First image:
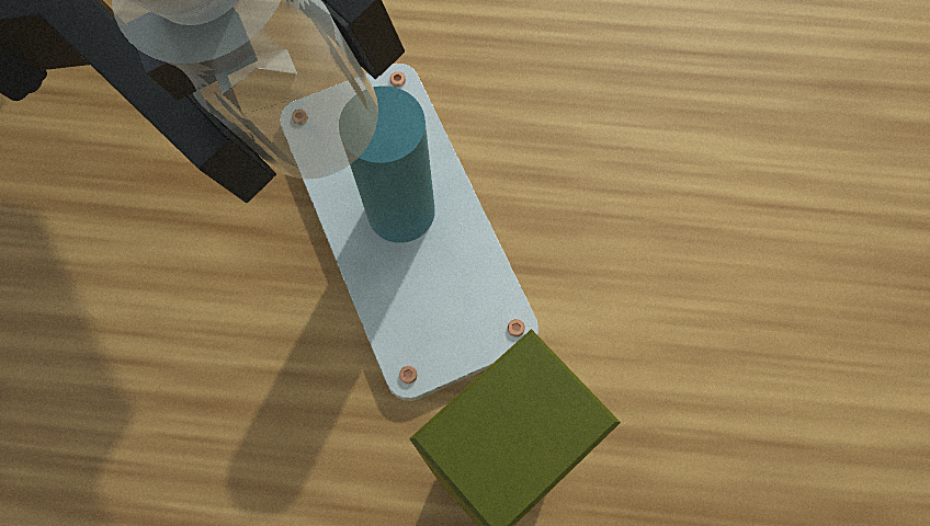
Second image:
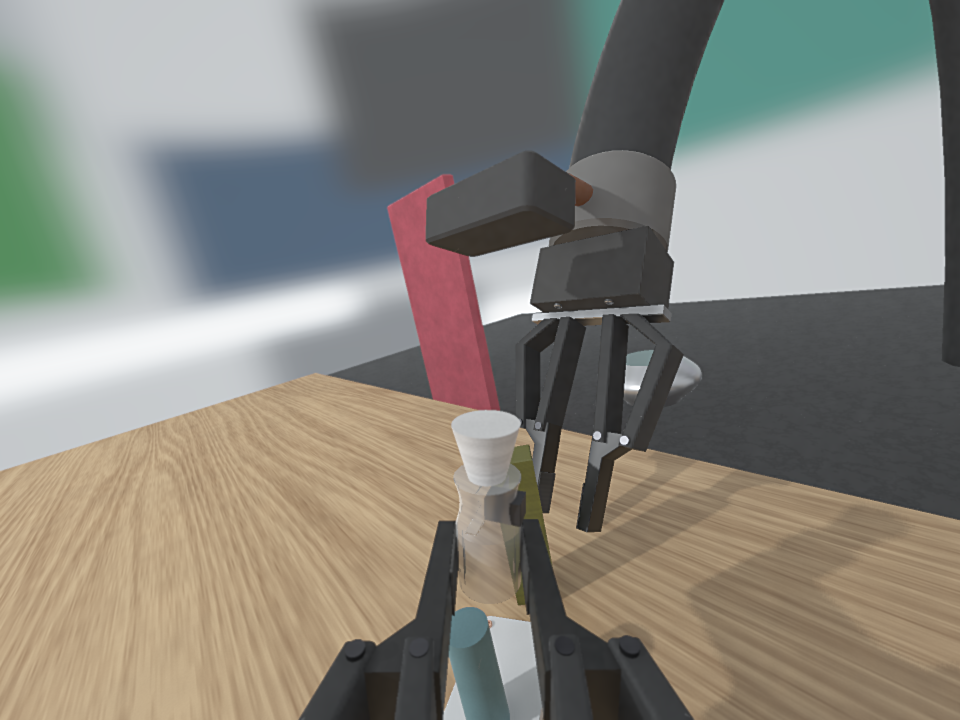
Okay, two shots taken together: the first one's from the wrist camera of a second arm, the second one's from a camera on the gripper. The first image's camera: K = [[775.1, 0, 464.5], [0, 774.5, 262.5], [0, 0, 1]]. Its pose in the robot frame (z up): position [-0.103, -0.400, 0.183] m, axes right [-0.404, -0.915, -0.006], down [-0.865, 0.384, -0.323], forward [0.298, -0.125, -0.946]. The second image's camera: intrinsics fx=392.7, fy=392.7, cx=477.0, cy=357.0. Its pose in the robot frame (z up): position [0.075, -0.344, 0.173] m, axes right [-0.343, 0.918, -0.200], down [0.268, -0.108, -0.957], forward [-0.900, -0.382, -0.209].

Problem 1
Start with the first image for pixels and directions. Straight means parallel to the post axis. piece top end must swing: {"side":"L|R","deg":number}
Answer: {"side":"R","deg":10}

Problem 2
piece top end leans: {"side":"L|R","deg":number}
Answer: {"side":"L","deg":10}

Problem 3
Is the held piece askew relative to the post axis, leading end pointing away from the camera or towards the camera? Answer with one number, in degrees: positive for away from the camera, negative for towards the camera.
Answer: +3

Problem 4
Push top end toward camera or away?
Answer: away

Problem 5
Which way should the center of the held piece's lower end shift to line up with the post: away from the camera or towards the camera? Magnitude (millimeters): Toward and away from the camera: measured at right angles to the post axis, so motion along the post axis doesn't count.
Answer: away, 6 mm
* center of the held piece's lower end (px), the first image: (315,117)
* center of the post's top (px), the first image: (382,123)
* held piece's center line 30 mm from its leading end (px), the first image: (239,25)
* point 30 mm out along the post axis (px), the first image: (361,31)
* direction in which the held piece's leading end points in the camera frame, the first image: [0.15, 0.23, 0.96]
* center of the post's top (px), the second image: (465,626)
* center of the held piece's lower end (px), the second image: (489,578)
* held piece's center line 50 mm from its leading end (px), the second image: (486,451)
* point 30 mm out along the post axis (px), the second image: (447,557)
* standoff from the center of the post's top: 18 mm
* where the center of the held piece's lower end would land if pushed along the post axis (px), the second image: (499,620)
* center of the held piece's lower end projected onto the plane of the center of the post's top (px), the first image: (333,165)
